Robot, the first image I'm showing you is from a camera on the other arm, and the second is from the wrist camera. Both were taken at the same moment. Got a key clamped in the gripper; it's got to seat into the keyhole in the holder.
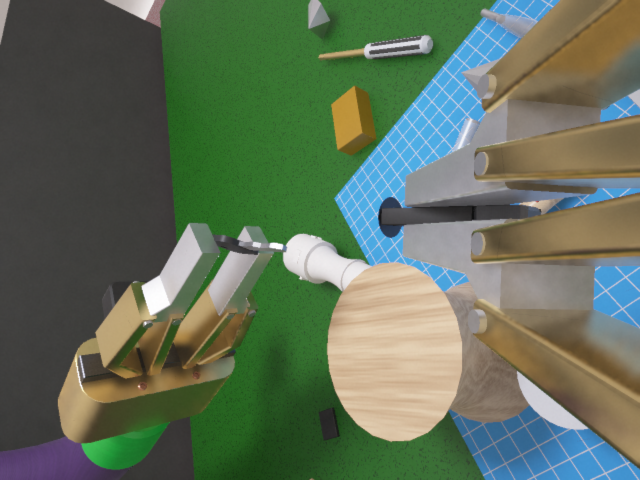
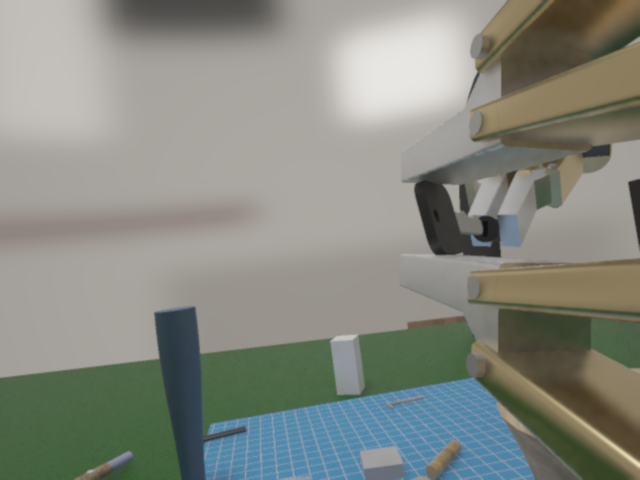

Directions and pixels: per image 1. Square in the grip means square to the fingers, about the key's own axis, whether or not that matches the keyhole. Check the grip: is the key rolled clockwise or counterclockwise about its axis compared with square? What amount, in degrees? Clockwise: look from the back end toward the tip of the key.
Counterclockwise, 17°

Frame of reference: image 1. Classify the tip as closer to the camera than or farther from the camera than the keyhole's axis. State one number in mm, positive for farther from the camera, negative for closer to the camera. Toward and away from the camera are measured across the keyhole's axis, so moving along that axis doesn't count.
0.7

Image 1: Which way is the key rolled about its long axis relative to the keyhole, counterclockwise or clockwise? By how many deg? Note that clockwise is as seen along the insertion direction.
Counterclockwise, 17°

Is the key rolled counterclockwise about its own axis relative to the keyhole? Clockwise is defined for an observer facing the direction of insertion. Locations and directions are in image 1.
Yes

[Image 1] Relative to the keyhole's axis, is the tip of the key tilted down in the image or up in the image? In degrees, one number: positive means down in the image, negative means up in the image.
0

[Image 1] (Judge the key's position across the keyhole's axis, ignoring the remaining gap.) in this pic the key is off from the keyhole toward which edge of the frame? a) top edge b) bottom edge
b

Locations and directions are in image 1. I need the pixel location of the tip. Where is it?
x=284, y=247

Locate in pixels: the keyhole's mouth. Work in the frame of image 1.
x=391, y=217

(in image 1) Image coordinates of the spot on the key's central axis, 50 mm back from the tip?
x=223, y=244

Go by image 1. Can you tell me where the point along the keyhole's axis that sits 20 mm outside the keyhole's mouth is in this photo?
x=347, y=217

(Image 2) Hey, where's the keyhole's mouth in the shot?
x=485, y=229

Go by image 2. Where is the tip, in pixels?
x=478, y=224

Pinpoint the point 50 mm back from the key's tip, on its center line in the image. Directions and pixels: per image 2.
x=430, y=217

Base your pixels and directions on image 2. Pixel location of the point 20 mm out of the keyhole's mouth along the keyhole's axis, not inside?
x=473, y=227

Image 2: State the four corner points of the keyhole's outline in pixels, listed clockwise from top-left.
x=483, y=221, x=487, y=221, x=487, y=237, x=482, y=236

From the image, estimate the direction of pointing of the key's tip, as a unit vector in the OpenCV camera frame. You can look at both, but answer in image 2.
[0.58, 0.03, 0.81]

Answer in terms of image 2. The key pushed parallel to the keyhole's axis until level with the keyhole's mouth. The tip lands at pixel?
x=512, y=230

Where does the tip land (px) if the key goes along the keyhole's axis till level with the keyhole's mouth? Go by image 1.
x=391, y=255

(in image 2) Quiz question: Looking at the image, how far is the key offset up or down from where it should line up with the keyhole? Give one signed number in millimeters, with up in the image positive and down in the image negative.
-1.2 mm

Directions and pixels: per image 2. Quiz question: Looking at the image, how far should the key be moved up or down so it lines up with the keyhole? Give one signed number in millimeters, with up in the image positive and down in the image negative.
+1.2 mm
